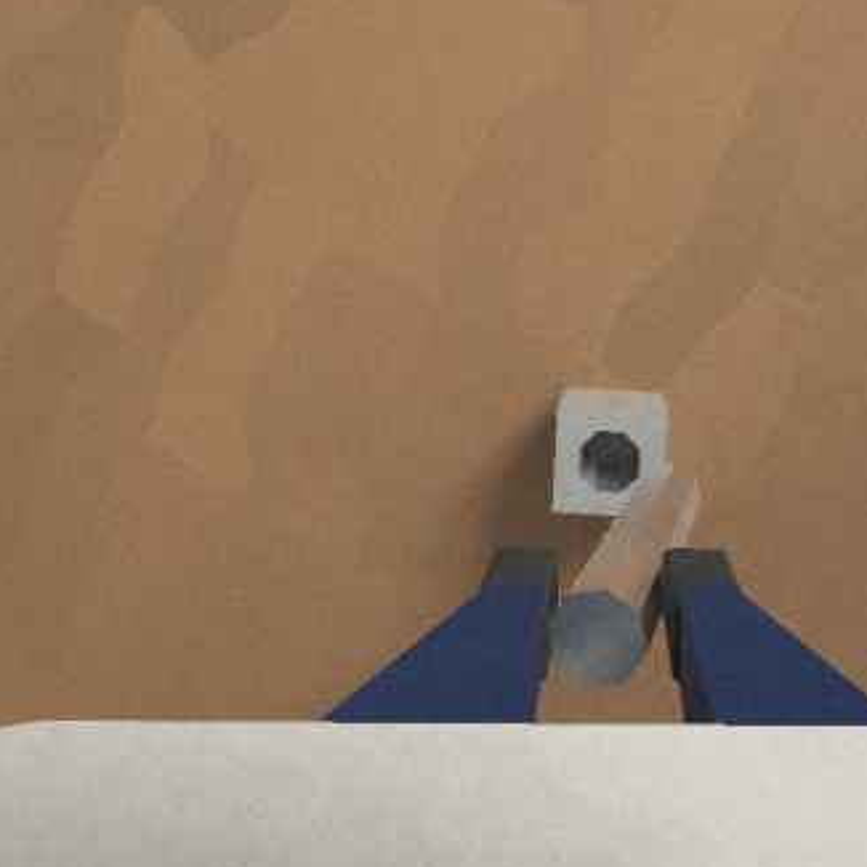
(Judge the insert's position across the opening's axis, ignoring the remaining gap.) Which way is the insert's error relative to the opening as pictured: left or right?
Right
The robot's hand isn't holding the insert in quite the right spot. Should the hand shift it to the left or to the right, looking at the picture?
It should shift it to the left.
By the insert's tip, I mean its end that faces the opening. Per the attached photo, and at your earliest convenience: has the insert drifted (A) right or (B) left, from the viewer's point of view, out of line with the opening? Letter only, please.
A
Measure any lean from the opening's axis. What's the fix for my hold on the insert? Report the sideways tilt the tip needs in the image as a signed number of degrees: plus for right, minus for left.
-8.6°
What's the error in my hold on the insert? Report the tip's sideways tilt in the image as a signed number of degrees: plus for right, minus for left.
8.6°
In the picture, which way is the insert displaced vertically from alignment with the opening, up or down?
Down
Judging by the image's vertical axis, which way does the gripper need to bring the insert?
Up
